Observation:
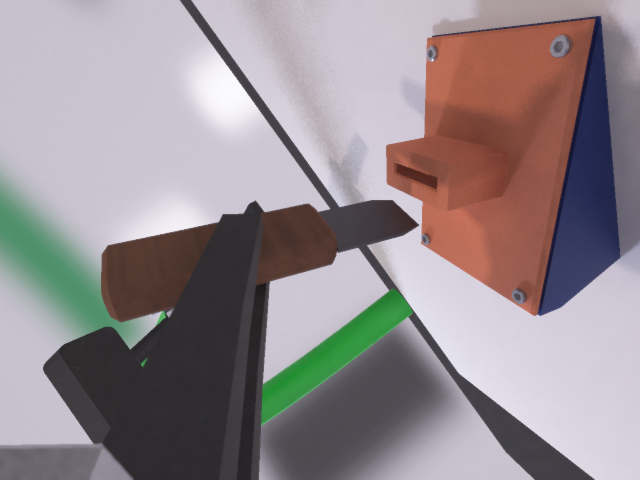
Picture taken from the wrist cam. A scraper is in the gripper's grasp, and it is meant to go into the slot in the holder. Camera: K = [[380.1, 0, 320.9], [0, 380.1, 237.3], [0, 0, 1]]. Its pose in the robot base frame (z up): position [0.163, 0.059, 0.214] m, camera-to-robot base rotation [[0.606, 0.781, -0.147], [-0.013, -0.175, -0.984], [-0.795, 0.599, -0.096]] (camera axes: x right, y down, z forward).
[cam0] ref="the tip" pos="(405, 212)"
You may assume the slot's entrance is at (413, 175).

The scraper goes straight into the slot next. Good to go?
No. Twist the scraper 13 degrees counterclockwise, as seen from its back end. Shift the scraper 12.0 mm toward the top of the picture and 5.6 mm to the near side. Then slide it straight in.
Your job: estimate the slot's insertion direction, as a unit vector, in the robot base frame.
[0.32, -0.27, -0.91]
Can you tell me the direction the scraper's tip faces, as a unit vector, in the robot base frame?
[0.33, -0.31, -0.89]
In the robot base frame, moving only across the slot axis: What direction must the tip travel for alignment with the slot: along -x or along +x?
-x
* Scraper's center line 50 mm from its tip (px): (273, 244)
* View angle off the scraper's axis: 57 degrees
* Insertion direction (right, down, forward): [0.92, -0.24, 0.31]
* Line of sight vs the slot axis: 57 degrees
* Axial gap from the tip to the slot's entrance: 3.4 mm
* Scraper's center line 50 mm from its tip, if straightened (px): (273, 247)
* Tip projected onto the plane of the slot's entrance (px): (412, 210)
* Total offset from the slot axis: 13.3 mm
